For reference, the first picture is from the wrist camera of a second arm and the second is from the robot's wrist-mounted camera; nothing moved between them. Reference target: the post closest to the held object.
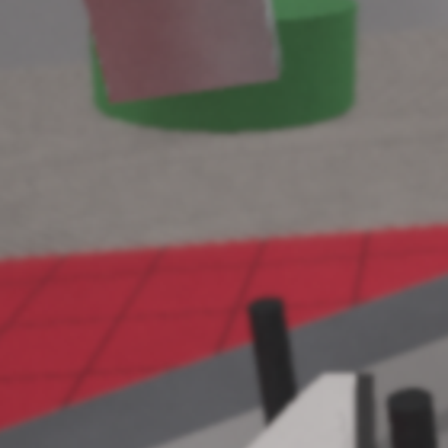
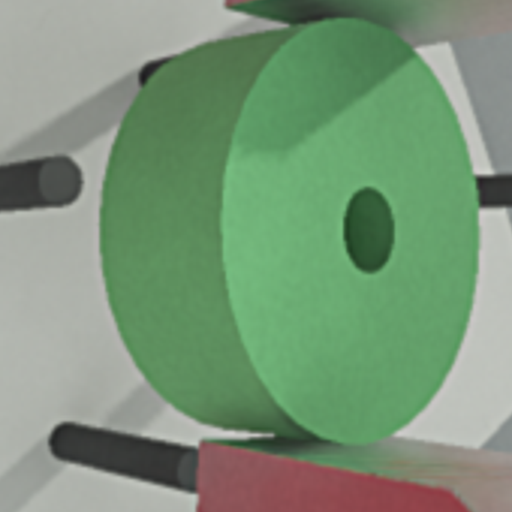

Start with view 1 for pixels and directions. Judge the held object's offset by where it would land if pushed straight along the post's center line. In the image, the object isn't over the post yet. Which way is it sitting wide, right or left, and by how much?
Left, 1 mm
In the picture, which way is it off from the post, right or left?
left
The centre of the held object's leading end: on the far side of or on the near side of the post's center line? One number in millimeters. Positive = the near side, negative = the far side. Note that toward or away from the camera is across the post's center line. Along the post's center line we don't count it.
7
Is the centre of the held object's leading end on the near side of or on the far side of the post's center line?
near side
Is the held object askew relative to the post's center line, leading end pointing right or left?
left
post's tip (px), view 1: (265, 303)
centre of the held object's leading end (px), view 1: (225, 101)
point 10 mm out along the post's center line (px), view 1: (256, 245)
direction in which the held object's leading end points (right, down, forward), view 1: [-0.02, 0.94, 0.34]
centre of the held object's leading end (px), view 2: (246, 234)
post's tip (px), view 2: (61, 181)
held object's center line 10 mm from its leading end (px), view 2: (329, 231)
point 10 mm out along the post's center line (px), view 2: (106, 175)
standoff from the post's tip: 35 mm
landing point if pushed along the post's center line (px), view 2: (57, 241)
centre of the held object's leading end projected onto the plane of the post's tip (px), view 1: (260, 323)
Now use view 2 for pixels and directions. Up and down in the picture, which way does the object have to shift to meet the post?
Up
